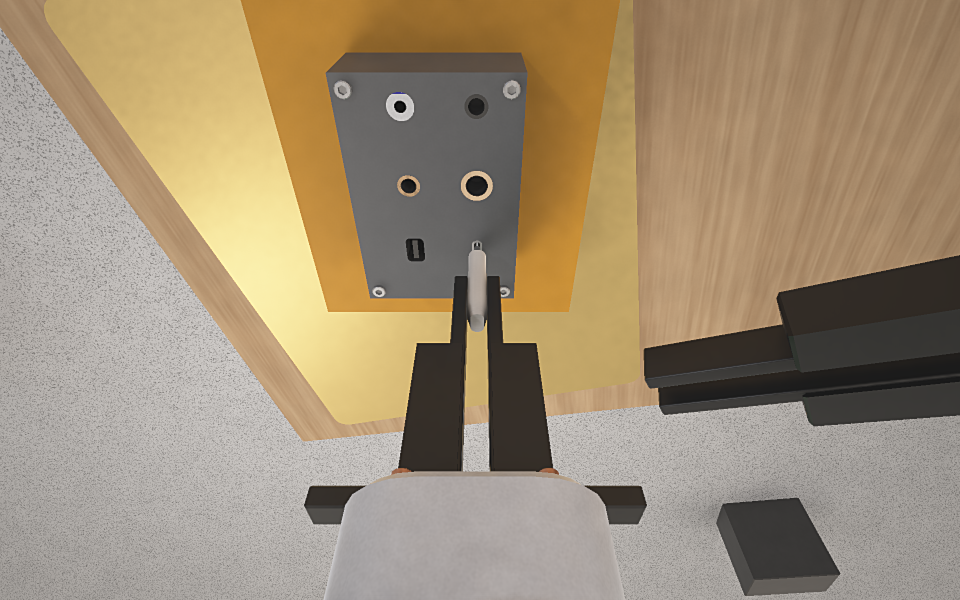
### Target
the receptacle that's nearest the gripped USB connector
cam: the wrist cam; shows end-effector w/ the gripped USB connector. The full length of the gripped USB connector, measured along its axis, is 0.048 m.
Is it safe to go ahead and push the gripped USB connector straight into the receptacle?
Yes. It's lined up and straight, so push it straight in.
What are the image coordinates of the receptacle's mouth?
(477, 250)
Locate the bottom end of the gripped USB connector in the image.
(477, 253)
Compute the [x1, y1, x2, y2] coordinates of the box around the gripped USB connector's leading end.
[474, 245, 480, 260]
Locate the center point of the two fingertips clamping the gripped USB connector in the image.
(477, 287)
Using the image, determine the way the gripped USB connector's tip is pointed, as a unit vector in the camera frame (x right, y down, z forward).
[0.00, -0.64, 0.77]
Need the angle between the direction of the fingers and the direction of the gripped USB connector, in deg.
0
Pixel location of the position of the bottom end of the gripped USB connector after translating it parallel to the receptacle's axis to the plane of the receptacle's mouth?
(477, 250)
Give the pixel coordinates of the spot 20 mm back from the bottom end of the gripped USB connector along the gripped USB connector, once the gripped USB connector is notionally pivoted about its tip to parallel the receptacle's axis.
(477, 279)
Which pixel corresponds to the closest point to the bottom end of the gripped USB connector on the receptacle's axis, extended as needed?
(477, 253)
